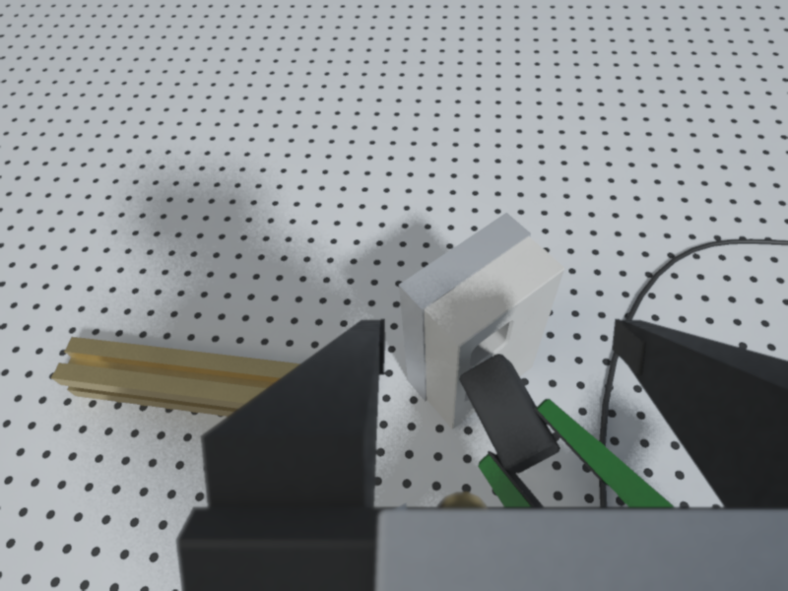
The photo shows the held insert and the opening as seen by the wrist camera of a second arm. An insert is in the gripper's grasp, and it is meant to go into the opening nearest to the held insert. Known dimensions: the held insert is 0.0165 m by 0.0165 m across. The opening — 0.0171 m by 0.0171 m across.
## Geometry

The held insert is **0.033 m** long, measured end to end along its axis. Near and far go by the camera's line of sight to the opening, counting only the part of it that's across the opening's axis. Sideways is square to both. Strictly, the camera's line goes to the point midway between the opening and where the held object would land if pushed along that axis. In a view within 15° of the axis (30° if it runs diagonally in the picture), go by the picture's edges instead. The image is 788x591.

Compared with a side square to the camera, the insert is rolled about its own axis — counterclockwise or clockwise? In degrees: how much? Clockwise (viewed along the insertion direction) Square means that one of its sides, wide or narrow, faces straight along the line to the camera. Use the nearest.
counterclockwise, 8 degrees

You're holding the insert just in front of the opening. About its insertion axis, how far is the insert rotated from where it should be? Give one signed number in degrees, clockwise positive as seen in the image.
-24°

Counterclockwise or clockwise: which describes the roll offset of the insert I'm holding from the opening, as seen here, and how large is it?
Counterclockwise, 24°.
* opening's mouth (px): [491, 346]
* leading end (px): [485, 369]
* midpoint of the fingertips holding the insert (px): [517, 433]
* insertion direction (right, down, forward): [-0.60, -0.66, 0.45]
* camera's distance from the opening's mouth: 20.7 cm
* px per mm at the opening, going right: 2.9
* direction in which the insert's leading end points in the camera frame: [-0.38, -0.78, 0.50]
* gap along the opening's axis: 5.4 mm
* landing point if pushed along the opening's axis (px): [474, 358]
